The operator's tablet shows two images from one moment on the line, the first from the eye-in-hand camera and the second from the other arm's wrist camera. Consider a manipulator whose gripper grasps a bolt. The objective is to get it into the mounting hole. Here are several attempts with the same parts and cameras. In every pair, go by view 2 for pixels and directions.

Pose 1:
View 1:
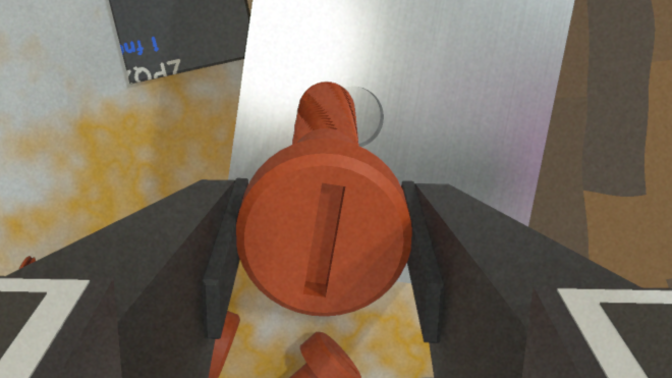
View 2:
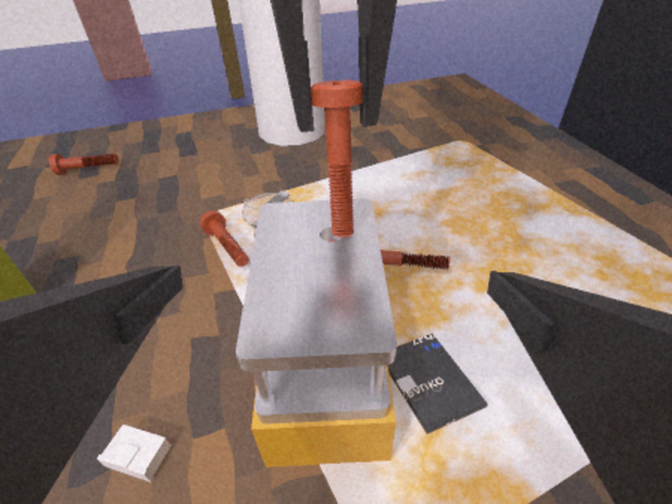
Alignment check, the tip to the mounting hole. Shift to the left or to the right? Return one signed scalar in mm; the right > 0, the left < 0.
-5

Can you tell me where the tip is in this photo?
[342, 232]

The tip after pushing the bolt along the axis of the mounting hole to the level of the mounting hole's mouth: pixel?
[343, 234]

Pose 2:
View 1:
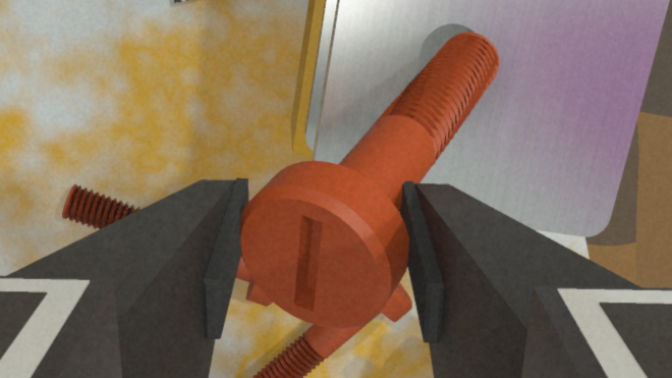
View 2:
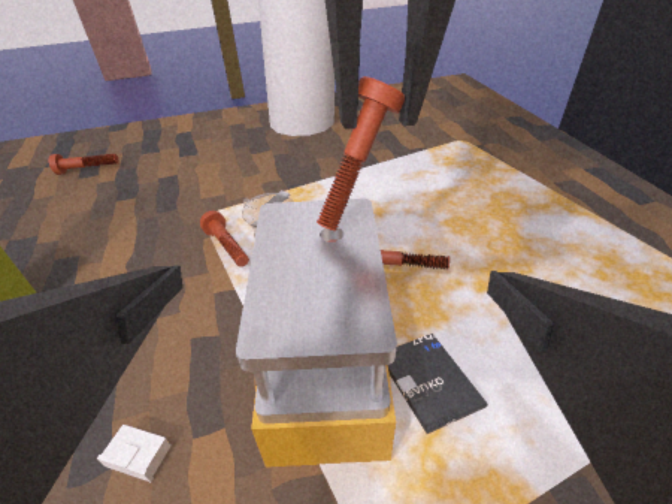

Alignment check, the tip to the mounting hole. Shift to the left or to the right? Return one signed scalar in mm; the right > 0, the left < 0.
+2

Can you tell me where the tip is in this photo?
[326, 226]

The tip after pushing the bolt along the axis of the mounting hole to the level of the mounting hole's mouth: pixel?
[327, 234]

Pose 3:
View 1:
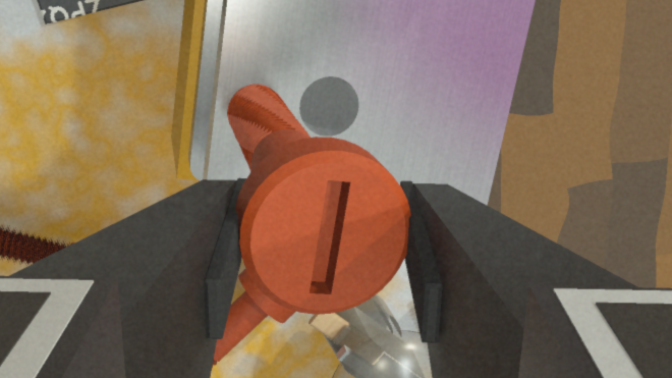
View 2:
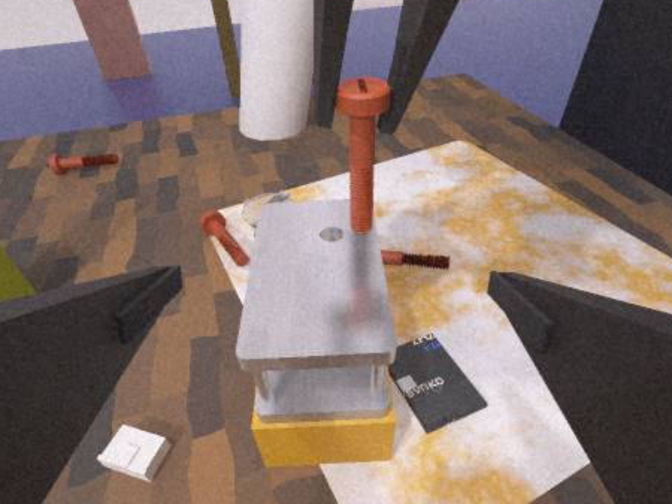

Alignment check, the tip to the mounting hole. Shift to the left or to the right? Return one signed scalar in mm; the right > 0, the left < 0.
-13

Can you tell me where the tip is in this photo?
[361, 227]

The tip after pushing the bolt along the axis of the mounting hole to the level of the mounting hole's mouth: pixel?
[361, 230]

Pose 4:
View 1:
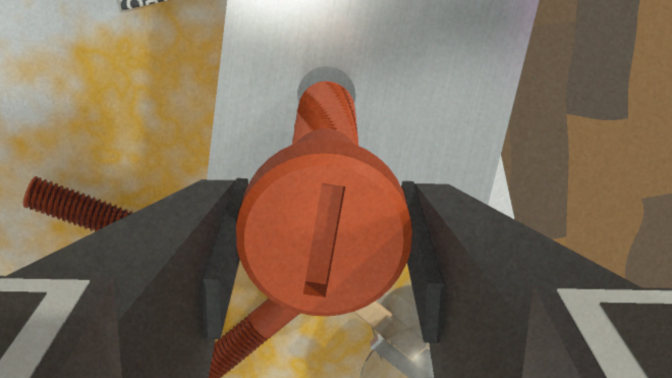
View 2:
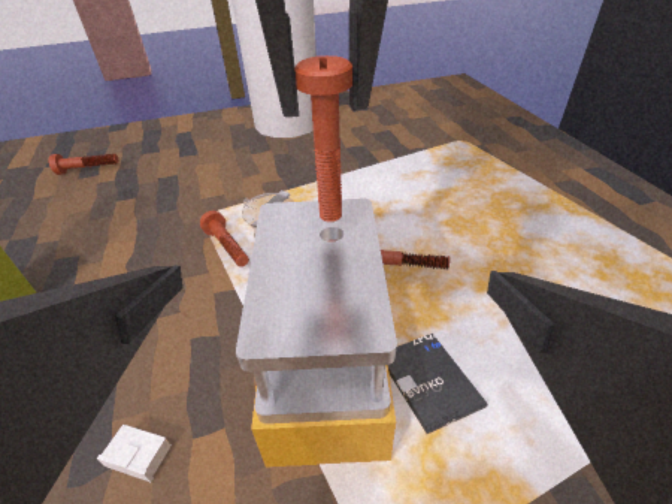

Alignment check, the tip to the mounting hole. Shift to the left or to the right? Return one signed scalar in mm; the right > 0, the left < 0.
0

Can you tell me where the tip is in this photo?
[330, 215]

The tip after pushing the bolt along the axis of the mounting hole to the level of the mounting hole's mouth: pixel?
[331, 234]

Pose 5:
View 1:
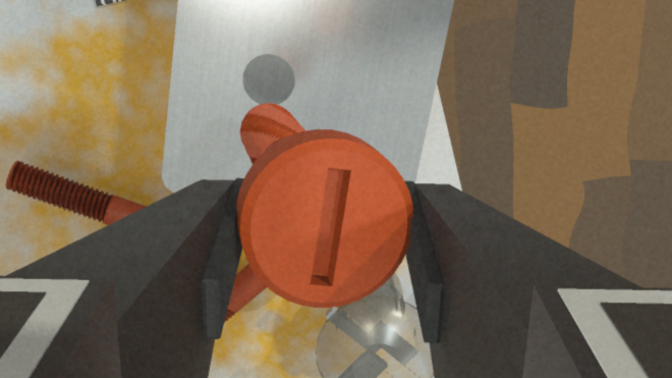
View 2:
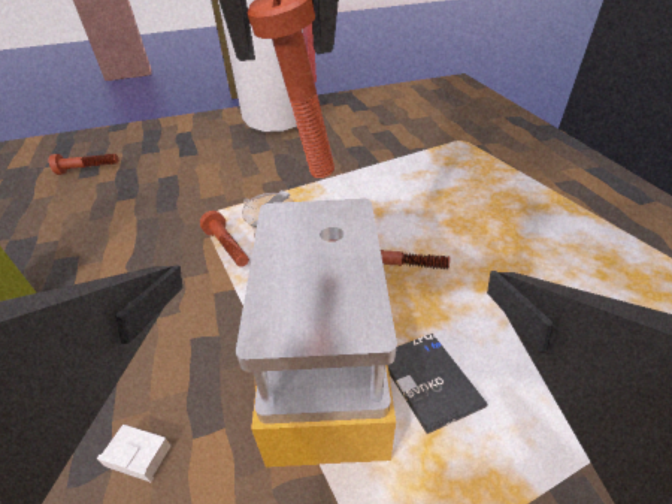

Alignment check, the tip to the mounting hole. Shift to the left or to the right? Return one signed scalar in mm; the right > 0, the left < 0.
+2

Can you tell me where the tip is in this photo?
[322, 170]

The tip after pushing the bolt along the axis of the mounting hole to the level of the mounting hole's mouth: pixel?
[326, 231]
